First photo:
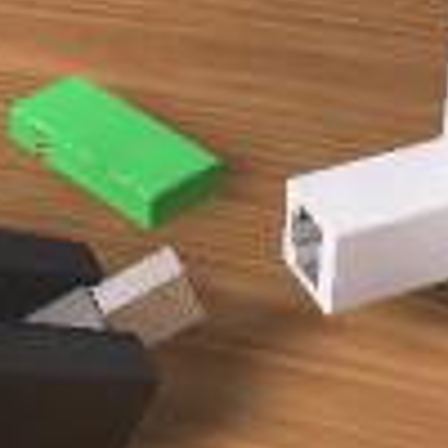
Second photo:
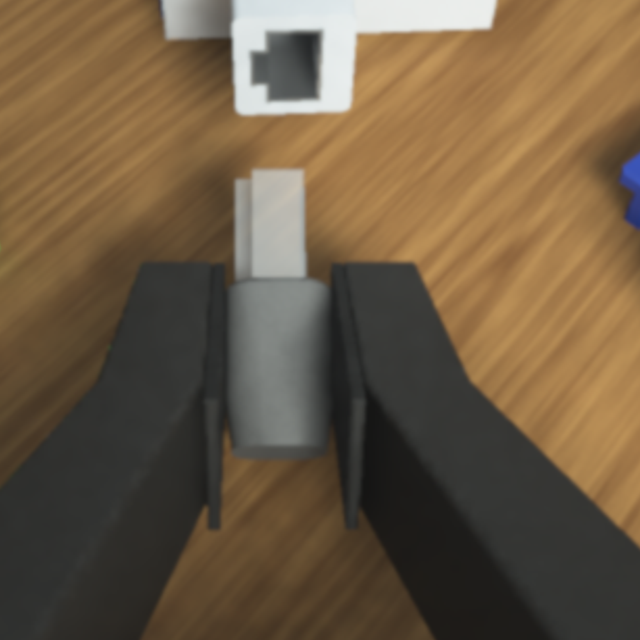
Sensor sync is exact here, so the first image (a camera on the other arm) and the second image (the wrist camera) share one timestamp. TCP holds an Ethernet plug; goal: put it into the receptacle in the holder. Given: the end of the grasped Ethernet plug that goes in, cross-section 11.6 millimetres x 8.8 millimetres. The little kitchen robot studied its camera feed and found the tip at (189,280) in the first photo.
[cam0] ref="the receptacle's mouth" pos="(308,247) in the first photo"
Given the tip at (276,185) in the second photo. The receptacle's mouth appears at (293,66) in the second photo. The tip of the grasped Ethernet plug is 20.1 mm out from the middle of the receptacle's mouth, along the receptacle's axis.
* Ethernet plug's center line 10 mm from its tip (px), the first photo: (135,310)
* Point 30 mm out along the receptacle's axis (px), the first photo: (139,294)
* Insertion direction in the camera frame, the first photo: [0.92, -0.27, 0.29]
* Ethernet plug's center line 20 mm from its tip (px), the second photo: (278,329)
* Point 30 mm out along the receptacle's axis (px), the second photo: (306,226)
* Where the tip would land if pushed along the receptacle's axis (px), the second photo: (271,83)
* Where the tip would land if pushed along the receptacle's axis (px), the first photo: (299,249)

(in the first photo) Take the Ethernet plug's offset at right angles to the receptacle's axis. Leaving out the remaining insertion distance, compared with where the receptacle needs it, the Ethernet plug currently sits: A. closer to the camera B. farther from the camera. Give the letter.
B

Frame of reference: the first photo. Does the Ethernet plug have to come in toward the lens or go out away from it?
in

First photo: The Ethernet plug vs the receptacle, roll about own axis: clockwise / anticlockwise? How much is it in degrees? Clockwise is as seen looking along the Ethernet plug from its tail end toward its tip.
1° clockwise

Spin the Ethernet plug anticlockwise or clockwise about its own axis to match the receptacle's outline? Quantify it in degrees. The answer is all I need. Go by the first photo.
1° anticlockwise

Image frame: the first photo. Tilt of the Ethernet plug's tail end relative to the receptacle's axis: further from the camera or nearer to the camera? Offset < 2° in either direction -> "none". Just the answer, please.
Further

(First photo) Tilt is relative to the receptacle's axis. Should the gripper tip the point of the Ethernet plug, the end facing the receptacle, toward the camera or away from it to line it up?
Away from it
